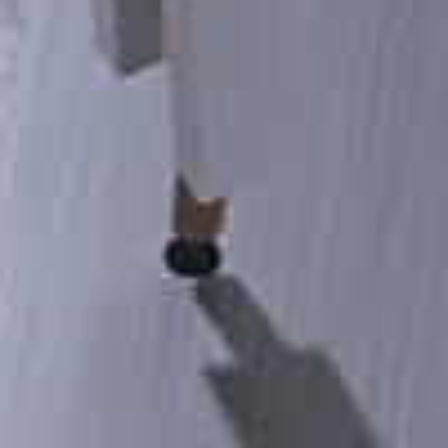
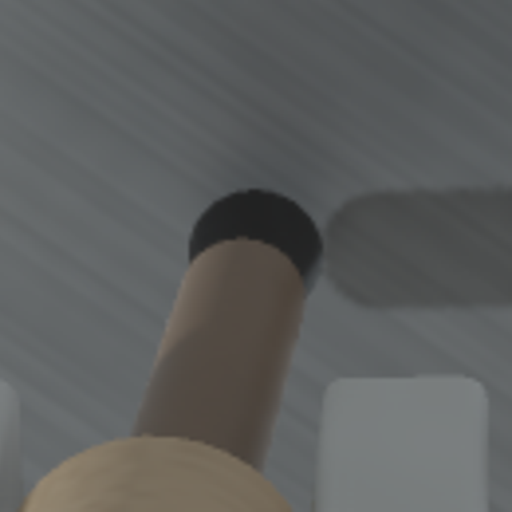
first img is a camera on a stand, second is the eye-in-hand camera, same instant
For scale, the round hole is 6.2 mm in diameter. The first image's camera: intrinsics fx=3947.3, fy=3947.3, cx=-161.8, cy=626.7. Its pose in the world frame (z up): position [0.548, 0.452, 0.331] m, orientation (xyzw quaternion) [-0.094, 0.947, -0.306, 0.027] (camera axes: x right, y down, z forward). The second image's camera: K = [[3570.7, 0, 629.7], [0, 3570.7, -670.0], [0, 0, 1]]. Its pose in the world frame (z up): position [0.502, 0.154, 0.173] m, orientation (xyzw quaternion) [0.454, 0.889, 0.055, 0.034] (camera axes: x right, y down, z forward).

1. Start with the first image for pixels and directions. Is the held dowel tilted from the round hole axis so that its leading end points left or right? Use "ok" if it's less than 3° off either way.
ok
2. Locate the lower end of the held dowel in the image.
(196, 223)
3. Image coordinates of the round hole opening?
(192, 256)
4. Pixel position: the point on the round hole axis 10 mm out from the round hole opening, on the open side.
(200, 191)
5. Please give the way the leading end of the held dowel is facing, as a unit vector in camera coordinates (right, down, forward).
[-0.01, 0.58, 0.81]
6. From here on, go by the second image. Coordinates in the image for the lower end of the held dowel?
(242, 299)
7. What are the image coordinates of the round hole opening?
(255, 254)
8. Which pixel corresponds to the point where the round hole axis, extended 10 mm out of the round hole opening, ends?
(228, 345)
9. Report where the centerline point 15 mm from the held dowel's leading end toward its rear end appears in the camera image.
(198, 449)
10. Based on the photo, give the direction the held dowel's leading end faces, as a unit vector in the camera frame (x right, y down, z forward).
[0.01, -0.13, 0.99]
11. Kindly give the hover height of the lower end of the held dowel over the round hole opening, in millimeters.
5 mm
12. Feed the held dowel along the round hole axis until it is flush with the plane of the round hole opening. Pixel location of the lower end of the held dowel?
(256, 253)
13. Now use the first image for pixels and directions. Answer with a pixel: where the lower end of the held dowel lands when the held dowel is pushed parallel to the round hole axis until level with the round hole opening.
(192, 256)
